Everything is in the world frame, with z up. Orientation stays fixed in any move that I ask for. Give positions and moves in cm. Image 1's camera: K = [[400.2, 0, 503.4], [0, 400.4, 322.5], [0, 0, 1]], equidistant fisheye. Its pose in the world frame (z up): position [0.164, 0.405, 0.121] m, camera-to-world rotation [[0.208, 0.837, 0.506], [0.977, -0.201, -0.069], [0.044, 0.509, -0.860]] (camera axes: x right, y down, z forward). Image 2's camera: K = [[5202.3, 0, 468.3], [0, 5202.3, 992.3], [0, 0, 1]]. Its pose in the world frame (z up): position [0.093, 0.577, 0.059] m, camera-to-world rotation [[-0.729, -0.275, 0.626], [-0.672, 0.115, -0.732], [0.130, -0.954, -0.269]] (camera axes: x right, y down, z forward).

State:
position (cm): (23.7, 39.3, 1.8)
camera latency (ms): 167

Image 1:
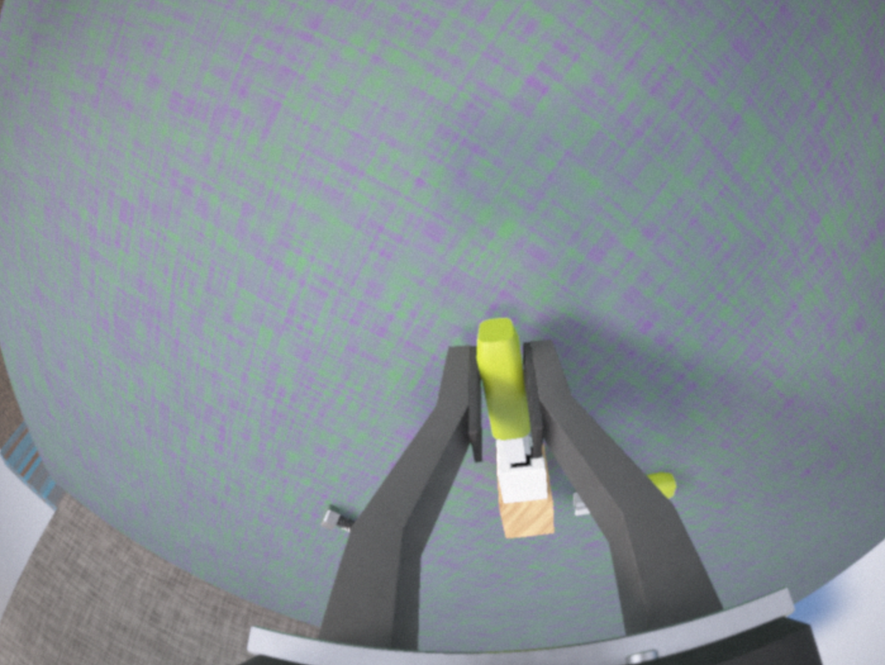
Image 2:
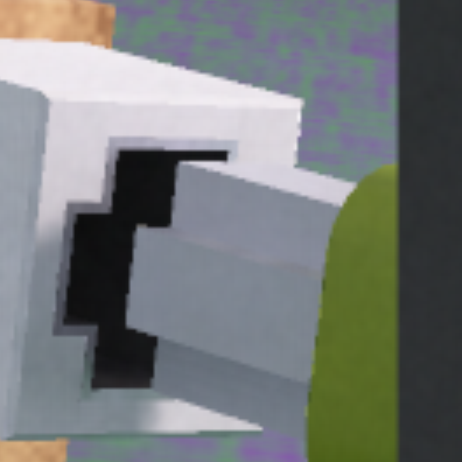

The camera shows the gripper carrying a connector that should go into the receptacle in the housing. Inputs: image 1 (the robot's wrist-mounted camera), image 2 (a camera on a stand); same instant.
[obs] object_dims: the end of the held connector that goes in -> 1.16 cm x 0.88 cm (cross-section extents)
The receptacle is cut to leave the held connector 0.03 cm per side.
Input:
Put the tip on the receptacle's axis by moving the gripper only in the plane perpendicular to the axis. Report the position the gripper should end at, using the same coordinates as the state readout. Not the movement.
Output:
(23.7, 39.5, 1.8)
